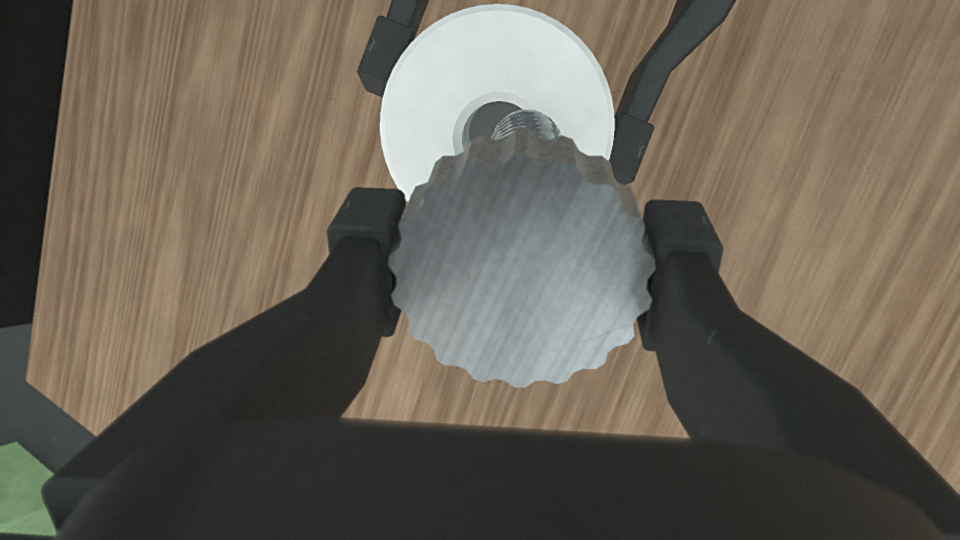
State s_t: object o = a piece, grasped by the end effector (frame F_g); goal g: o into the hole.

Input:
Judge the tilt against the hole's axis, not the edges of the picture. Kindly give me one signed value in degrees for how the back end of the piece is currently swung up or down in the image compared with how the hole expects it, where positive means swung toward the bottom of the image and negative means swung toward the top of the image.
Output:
+15°
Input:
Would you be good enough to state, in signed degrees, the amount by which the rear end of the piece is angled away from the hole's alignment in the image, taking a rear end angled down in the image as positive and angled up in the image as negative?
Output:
+15°
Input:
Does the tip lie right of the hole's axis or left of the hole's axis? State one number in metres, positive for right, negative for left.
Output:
0.0061
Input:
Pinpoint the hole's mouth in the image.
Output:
(499, 140)
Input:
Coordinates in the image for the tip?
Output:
(526, 143)
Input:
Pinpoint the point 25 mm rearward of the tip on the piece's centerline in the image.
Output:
(524, 186)
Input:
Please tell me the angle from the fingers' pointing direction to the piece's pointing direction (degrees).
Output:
0
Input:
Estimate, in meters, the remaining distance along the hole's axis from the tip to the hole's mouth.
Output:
Can't tell exactly when looking along the axis: roughly 0.0000 to 0.0100 m. A look from the side would help.
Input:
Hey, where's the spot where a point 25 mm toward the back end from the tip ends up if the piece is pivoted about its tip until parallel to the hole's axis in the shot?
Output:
(530, 152)
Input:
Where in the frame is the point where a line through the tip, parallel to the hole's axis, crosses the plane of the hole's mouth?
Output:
(526, 141)
